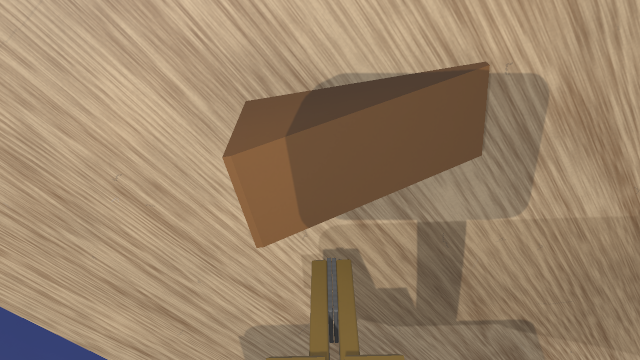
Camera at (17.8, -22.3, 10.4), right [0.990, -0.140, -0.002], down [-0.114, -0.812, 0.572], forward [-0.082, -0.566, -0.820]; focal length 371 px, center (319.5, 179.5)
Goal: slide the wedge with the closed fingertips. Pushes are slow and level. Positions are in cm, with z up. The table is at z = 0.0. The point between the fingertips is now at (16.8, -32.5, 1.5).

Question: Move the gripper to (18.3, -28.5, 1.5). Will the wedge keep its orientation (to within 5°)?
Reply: No
